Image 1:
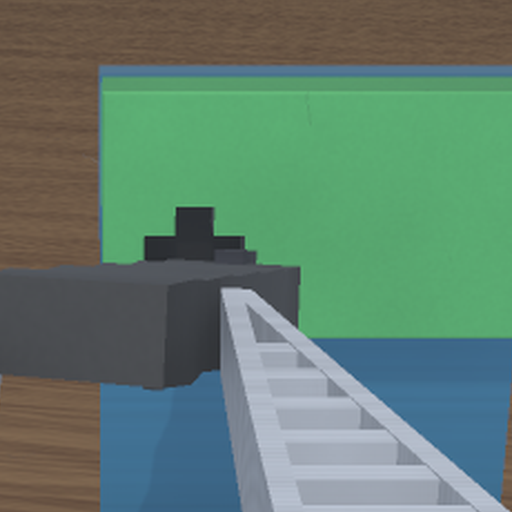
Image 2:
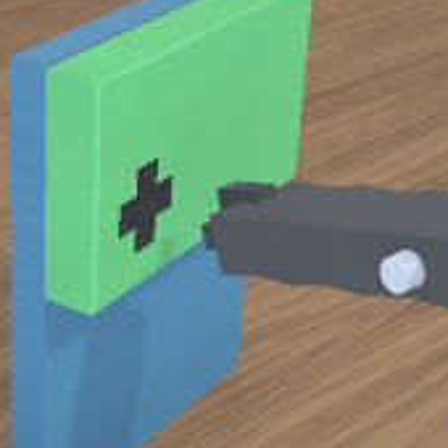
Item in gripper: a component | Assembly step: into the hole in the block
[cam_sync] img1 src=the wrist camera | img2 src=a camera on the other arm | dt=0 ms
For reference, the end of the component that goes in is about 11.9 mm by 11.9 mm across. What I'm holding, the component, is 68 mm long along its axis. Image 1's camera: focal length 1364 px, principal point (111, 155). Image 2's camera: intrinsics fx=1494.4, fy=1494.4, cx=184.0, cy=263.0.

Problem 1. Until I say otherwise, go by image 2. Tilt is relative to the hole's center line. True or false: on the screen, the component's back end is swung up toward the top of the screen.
True

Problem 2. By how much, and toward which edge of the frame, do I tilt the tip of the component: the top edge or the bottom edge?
8° toward the top edge

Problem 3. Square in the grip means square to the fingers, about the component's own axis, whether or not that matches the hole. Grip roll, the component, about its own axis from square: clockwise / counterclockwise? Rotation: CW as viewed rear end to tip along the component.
clockwise

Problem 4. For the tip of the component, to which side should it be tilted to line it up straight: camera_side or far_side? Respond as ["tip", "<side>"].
["tip", "camera_side"]

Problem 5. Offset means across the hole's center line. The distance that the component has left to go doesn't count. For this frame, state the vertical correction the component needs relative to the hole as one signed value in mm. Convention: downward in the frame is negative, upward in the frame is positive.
-1.5 mm

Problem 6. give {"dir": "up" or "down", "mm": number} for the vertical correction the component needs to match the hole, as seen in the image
{"dir": "down", "mm": 1.5}

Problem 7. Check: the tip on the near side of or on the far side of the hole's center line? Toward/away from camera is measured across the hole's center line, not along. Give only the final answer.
far side
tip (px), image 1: (241, 296)
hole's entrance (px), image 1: (194, 254)
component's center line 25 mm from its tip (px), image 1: (196, 305)
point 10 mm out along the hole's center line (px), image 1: (198, 281)
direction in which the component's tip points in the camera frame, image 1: [0.29, 0.06, 0.96]
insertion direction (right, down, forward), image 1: [0.00, -0.28, 0.96]
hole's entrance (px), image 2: (146, 206)
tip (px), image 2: (232, 224)
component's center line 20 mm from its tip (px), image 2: (329, 234)
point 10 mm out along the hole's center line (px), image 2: (205, 225)
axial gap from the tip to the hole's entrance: 11.4 mm
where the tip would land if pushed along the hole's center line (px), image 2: (166, 202)
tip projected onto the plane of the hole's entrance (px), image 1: (234, 264)

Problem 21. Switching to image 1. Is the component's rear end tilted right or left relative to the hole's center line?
left

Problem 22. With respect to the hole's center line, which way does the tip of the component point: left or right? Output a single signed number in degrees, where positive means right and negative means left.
12
